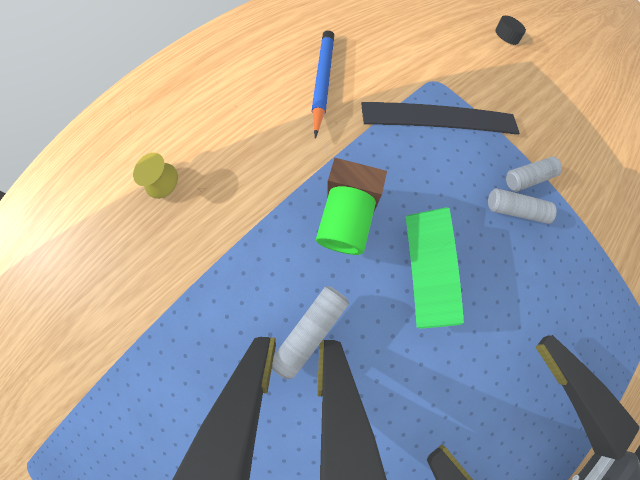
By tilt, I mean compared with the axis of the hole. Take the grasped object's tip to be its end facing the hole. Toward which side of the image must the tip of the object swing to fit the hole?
Left
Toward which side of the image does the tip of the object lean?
Right
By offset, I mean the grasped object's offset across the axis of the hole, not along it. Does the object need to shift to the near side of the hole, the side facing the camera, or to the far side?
near
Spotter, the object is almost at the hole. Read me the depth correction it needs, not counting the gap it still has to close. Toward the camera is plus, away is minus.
+5.9 mm
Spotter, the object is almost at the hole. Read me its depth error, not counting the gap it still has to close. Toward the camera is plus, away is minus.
-5.9 mm
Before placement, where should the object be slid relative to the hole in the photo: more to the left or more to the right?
It should be slid more to the left.
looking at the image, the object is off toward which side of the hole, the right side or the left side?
the right side
